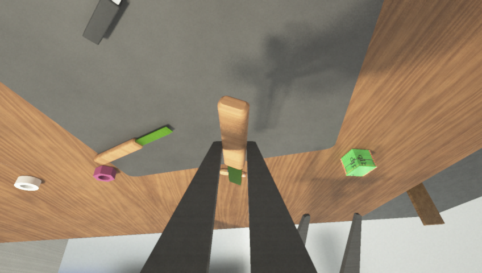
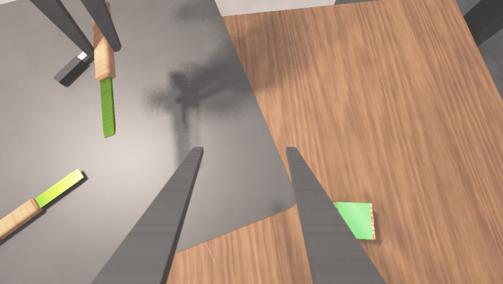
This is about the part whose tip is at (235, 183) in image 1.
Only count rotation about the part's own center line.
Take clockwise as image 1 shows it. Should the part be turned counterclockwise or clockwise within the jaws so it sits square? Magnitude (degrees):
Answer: counterclockwise, 20°

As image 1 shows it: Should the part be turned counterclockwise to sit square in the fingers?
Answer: yes

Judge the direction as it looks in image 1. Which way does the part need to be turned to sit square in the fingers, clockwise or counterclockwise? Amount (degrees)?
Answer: counterclockwise, 20°

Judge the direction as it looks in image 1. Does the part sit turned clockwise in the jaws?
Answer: yes
